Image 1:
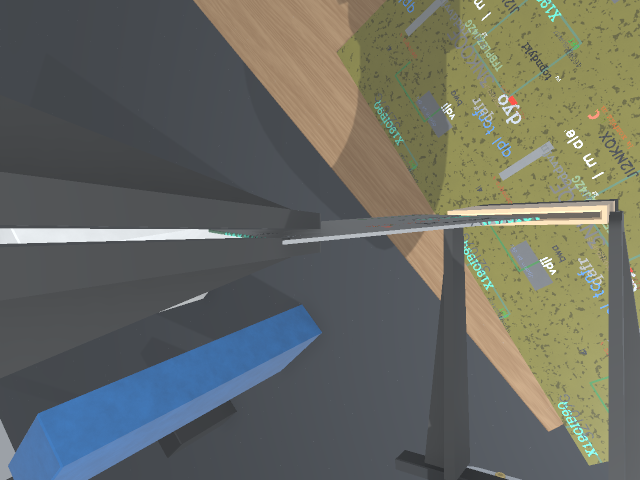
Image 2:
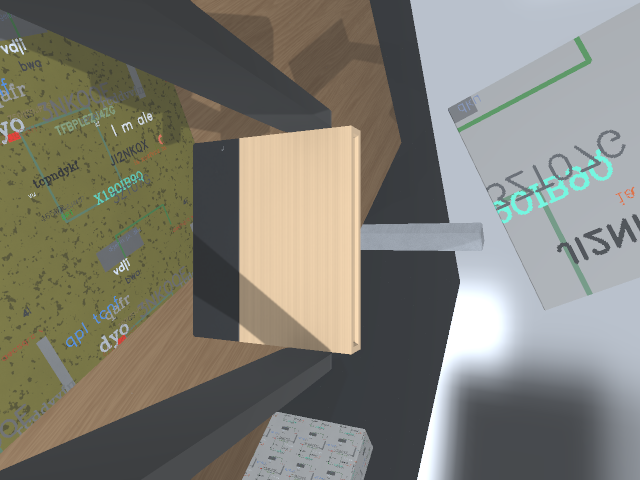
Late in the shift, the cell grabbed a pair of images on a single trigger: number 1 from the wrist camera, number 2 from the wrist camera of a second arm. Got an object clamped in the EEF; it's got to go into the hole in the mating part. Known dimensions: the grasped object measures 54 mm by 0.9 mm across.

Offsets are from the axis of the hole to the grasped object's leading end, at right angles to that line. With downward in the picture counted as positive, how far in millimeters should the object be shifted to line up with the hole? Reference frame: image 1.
+2.2 mm
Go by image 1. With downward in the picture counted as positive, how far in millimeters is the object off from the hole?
-2.2 mm
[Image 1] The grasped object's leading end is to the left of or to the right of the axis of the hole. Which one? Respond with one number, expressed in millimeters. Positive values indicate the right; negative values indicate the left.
-8.6
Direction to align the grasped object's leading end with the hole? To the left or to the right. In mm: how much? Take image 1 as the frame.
8.6 mm right
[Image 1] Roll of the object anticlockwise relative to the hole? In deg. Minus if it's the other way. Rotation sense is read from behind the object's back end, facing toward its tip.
-1
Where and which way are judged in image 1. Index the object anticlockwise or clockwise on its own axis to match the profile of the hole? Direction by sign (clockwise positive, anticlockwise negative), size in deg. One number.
-1
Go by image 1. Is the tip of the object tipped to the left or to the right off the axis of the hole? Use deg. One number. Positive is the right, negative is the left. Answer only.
+24
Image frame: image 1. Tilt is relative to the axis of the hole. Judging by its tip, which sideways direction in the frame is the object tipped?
Right
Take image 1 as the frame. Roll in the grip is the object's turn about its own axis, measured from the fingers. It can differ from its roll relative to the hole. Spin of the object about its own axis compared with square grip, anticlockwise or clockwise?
Clockwise
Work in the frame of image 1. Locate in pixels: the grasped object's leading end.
[470, 216]
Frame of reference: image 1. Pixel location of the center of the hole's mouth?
[520, 216]
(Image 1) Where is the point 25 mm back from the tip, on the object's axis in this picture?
[416, 221]
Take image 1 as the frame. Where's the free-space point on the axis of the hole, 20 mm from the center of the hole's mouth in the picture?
[506, 220]
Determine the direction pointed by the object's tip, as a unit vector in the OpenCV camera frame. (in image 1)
[0.87, -0.08, 0.49]
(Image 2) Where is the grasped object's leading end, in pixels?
[493, 205]
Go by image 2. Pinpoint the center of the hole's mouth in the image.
[356, 239]
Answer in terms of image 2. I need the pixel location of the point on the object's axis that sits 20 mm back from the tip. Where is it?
[579, 166]
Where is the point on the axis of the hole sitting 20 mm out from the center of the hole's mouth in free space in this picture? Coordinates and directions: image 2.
[430, 239]
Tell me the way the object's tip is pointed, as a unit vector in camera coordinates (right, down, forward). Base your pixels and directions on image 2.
[-0.83, 0.41, 0.38]
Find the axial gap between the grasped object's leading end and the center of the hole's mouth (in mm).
34.5
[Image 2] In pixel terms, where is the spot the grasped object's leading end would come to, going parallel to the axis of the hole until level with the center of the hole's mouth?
[359, 209]
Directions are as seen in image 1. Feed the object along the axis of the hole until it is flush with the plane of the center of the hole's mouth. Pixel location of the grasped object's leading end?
[498, 210]
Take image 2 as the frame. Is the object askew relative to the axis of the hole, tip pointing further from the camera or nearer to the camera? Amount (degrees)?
2° nearer
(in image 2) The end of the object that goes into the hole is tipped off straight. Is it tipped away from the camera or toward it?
toward
